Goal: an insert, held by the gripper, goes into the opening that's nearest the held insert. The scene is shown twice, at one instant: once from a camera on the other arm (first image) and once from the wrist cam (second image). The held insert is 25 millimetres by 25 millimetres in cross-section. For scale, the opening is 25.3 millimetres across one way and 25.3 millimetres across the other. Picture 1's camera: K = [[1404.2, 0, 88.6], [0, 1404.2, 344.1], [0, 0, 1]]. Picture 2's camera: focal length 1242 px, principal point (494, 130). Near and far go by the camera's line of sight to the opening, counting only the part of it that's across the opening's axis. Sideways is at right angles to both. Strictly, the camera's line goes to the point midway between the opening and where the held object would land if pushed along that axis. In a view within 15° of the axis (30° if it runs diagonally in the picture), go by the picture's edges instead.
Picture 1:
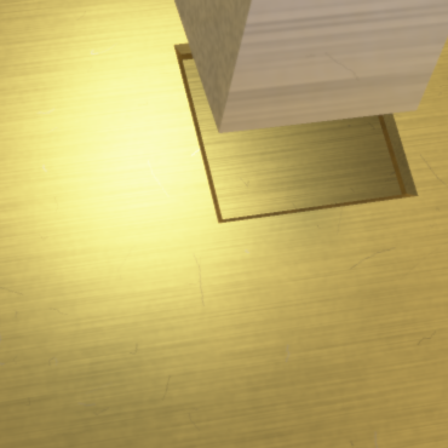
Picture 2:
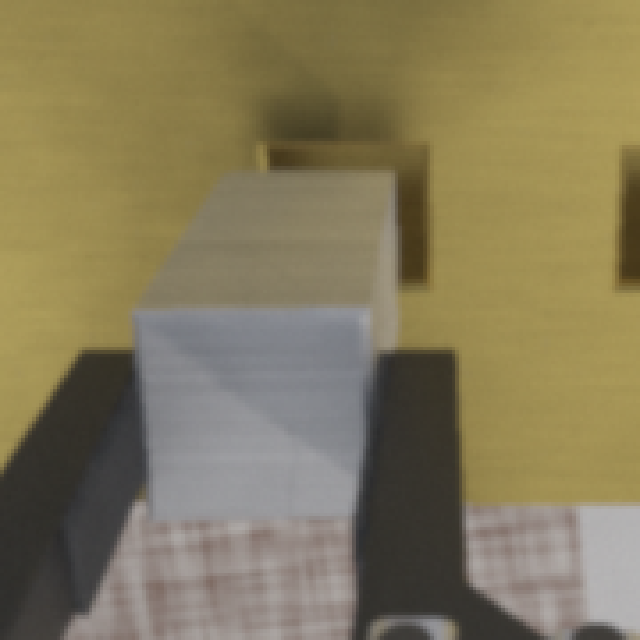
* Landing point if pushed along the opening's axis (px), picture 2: (324, 207)

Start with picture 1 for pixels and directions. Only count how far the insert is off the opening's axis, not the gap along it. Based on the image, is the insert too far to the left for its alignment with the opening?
Yes

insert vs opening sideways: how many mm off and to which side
4.1 mm, left
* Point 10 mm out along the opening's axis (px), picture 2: (340, 249)
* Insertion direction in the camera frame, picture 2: [0.00, -0.40, 0.92]
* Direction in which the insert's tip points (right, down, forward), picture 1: [-0.08, 0.52, 0.85]
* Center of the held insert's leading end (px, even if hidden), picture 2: (313, 249)
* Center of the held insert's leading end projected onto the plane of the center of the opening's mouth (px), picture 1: (265, 108)
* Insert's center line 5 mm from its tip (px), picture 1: (296, 21)
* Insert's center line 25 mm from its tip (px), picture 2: (292, 311)
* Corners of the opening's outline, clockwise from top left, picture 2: (263, 148), (423, 149), (426, 287), (274, 286)
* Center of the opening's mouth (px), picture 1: (294, 119)
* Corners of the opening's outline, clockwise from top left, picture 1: (182, 49), (359, 28), (409, 190), (224, 215)
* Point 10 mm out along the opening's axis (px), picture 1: (311, 78)

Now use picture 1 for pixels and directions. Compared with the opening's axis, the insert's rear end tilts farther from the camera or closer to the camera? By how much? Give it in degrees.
9° farther

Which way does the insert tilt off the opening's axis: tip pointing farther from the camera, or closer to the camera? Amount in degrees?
9° closer
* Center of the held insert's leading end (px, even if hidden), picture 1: (287, 49)
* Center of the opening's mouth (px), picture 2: (347, 219)

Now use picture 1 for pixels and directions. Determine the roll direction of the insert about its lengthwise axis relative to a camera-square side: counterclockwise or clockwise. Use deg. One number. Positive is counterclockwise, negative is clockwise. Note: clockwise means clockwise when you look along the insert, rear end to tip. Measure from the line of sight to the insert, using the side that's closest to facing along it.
+28

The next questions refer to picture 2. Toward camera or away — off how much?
1.2 mm toward the camera.

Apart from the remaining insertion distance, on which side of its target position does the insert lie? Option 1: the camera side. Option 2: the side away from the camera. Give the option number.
1
